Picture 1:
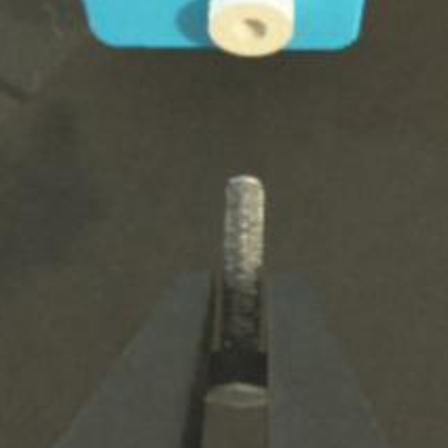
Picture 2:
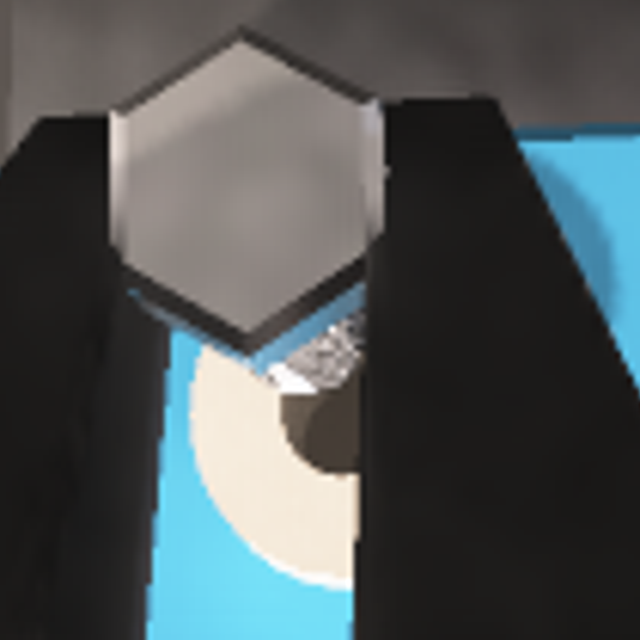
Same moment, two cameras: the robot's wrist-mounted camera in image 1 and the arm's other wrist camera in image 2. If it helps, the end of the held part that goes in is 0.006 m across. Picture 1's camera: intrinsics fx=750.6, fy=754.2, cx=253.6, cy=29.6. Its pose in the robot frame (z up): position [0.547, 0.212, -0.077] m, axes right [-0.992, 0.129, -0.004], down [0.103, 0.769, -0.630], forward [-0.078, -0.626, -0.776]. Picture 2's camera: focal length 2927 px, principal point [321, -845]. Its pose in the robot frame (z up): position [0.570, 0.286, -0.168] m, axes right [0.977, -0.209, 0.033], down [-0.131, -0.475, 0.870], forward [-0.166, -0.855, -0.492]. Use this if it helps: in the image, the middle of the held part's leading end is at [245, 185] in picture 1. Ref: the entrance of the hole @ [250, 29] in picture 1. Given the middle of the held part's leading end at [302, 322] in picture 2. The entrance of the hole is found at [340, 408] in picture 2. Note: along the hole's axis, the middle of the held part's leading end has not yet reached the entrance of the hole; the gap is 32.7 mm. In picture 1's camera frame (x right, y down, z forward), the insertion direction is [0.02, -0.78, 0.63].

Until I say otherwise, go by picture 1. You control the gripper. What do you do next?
It's lined up and straight, so slide it straight in.

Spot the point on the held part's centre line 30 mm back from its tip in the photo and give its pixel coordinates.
[238, 383]

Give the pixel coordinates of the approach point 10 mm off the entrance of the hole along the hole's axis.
[249, 72]

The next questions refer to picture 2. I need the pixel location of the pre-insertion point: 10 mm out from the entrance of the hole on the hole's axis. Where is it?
[330, 384]

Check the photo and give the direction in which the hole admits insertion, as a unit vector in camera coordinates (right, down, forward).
[0.06, 0.49, 0.87]

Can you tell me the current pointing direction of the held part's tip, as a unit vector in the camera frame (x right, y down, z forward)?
[0.06, 0.49, 0.87]

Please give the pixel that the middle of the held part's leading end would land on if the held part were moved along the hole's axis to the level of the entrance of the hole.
[341, 413]

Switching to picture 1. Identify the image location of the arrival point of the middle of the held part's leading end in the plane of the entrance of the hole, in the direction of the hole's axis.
[250, 28]
